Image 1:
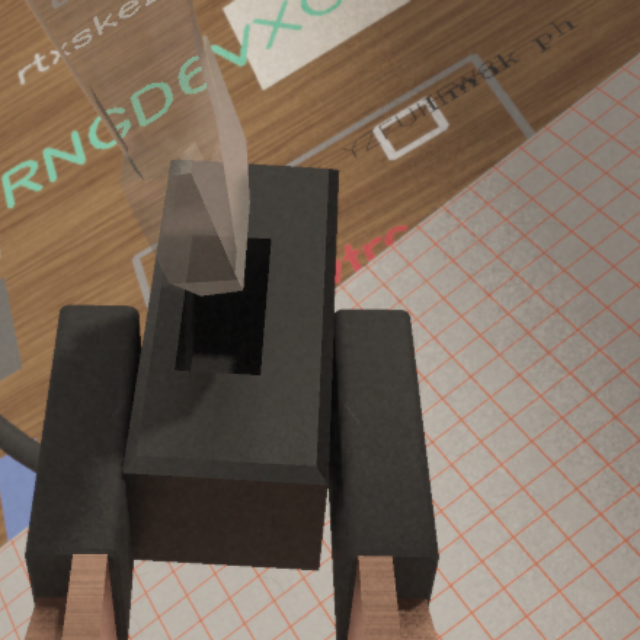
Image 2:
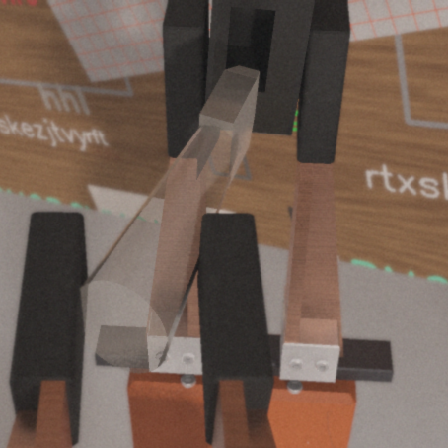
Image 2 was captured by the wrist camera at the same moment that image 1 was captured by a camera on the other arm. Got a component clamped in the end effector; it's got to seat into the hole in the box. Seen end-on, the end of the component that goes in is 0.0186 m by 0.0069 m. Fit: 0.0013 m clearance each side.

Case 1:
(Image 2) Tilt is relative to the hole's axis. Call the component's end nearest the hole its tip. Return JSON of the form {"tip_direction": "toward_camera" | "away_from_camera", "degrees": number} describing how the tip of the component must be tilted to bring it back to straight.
{"tip_direction": "away_from_camera", "degrees": 3}
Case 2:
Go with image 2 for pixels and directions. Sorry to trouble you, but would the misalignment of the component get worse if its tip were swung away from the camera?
No
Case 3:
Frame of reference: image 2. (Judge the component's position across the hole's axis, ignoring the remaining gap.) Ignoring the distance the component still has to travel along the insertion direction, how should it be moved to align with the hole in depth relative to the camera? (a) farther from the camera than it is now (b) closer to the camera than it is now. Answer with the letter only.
b
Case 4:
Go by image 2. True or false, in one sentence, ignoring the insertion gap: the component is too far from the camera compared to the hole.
True, it is too far from the camera.
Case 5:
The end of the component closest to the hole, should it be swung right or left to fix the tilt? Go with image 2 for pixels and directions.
It should be swung left.
